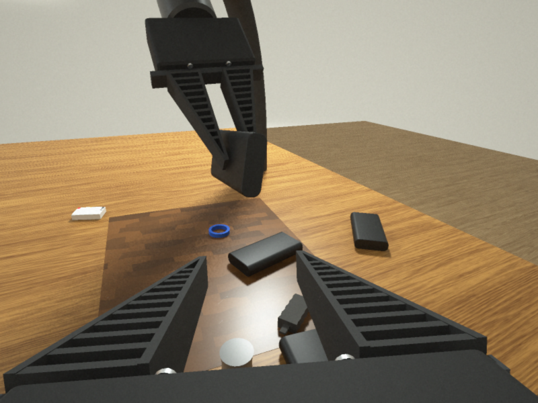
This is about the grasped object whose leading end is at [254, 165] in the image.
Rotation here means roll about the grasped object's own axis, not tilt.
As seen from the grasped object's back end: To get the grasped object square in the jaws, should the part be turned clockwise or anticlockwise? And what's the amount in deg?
15° clockwise
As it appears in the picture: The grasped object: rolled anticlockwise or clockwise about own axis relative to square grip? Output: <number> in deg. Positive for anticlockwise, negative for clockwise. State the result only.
-15
